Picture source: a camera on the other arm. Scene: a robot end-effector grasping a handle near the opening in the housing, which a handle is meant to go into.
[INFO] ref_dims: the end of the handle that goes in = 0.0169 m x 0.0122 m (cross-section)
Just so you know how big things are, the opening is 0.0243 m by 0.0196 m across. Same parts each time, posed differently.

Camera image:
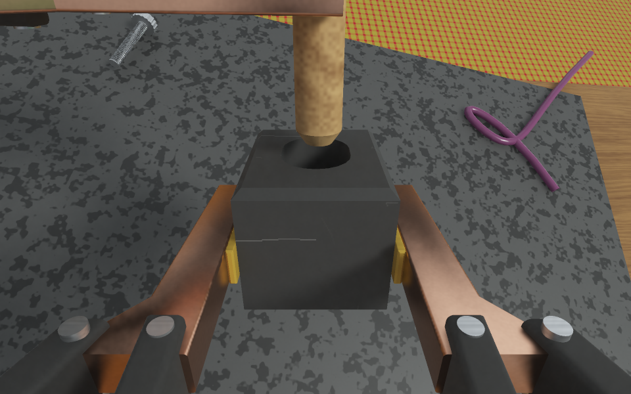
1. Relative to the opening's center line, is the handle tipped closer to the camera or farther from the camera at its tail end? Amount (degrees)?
0°

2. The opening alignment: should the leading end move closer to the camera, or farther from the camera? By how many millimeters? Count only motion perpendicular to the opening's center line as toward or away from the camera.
farther, 3 mm
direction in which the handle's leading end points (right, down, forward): [0.00, 0.88, 0.48]

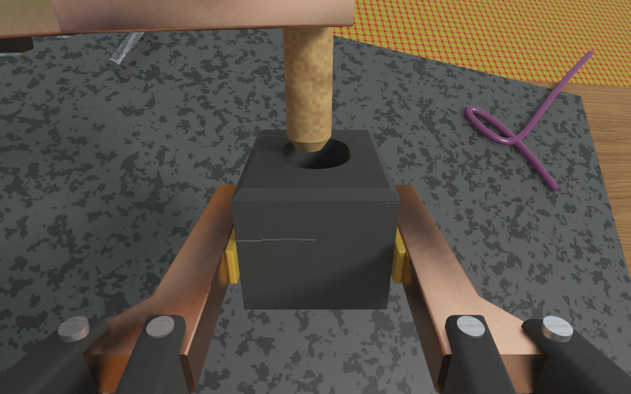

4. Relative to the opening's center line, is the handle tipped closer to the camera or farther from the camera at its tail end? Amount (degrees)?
0°

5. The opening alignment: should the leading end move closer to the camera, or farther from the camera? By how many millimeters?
0 mm
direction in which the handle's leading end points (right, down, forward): [0.00, 0.88, 0.48]

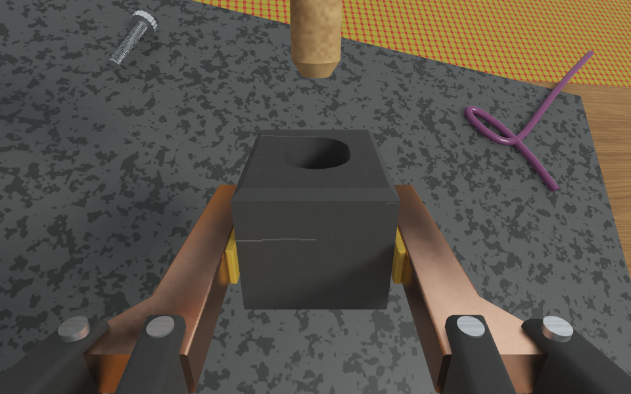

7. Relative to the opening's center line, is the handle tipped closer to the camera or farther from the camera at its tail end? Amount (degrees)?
0°

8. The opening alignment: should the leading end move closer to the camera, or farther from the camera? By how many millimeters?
0 mm
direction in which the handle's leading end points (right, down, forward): [0.00, 0.88, 0.48]

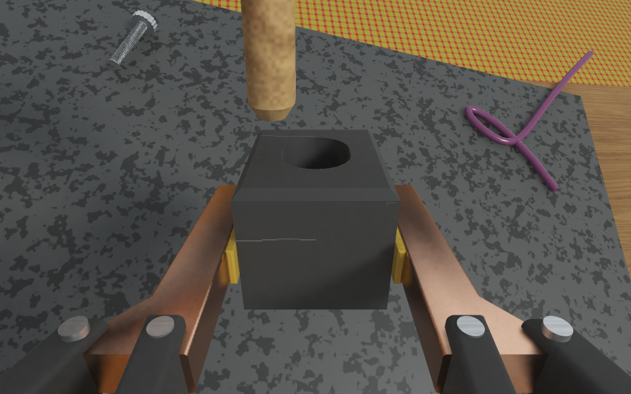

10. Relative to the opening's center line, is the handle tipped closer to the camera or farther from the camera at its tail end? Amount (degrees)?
closer, 2°
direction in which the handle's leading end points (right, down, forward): [-0.02, 0.86, 0.51]
